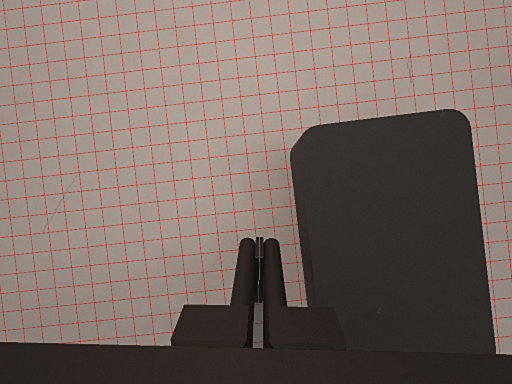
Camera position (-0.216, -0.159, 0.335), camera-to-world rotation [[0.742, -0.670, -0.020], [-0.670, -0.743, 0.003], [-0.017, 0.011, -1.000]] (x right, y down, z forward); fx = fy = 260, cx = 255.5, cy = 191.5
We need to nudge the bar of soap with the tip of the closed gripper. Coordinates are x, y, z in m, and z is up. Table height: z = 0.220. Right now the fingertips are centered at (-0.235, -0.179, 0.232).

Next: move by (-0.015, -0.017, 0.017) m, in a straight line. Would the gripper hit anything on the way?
No.
